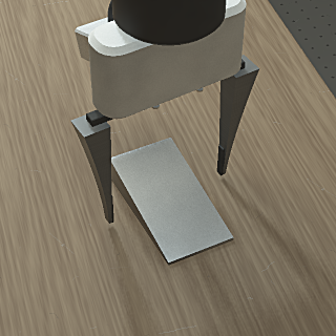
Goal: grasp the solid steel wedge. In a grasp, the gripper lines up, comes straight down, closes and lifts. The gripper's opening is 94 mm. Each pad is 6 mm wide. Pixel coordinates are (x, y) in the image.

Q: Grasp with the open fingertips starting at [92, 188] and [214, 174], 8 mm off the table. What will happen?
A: It's held firmly, and lifts cleanly.
